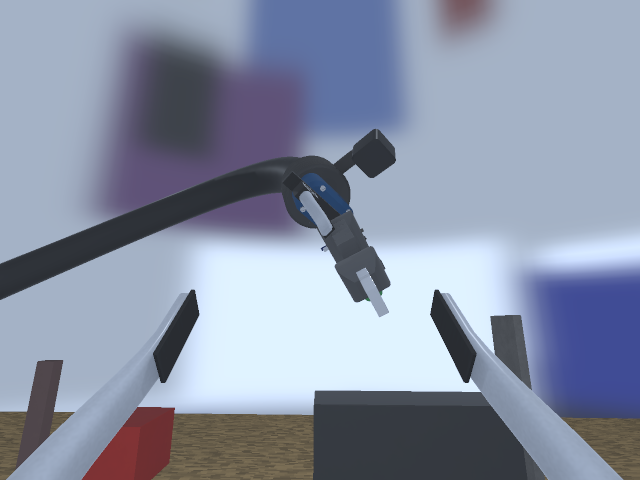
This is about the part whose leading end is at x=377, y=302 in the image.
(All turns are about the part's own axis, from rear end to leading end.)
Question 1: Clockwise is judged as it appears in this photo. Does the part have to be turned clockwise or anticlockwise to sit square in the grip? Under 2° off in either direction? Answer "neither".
Anticlockwise
